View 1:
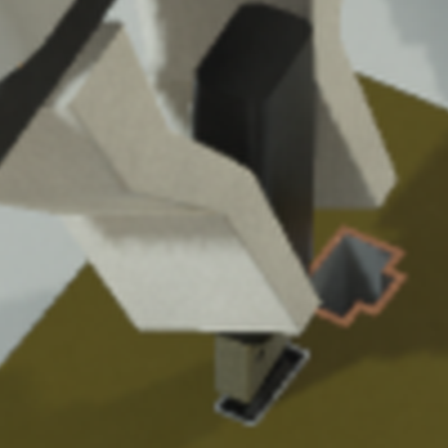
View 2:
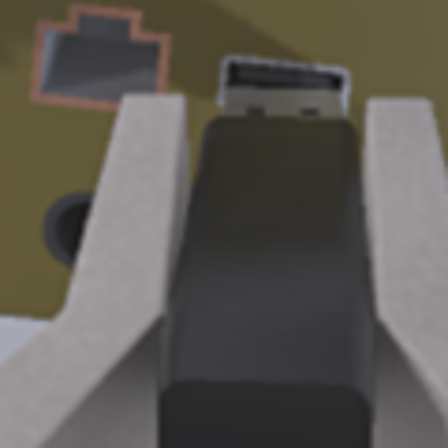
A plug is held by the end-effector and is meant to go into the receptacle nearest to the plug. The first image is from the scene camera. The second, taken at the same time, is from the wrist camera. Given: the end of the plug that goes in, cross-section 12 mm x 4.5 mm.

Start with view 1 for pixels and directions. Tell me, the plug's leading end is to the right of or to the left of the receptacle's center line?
left
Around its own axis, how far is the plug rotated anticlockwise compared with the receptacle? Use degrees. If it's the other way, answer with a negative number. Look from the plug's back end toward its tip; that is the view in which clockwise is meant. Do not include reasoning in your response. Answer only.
+6
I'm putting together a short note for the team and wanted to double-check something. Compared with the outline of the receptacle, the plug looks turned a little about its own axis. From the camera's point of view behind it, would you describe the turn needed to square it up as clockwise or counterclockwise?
Clockwise
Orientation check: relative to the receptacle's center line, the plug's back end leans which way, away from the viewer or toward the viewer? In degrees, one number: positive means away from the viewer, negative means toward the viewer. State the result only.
-1
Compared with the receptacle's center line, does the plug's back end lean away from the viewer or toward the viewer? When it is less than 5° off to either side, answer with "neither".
neither
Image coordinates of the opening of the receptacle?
(262, 381)
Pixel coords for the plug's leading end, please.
(254, 363)
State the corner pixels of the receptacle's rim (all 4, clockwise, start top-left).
(271, 339), (306, 354), (252, 423), (217, 408)
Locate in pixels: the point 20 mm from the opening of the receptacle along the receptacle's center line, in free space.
(254, 268)
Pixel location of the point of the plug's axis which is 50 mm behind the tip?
(254, 62)
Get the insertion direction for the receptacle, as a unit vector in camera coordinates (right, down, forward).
[0.07, 0.54, 0.84]
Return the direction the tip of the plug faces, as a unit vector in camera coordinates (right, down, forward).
[0.03, 0.53, 0.85]
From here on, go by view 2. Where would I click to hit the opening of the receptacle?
(284, 88)
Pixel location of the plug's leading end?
(283, 109)
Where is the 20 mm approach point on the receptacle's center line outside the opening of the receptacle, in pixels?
(280, 188)
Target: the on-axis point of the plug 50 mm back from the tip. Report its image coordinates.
(264, 431)
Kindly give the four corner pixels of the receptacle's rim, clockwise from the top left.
(227, 59), (345, 72), (340, 117), (222, 104)
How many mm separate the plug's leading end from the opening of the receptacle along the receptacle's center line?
2.8 mm
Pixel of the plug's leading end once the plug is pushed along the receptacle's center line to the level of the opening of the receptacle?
(284, 97)
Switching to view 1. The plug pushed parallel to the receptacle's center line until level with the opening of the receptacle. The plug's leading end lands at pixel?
(255, 378)
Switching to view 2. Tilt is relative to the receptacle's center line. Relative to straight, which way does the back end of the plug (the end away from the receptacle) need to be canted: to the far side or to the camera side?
Far side
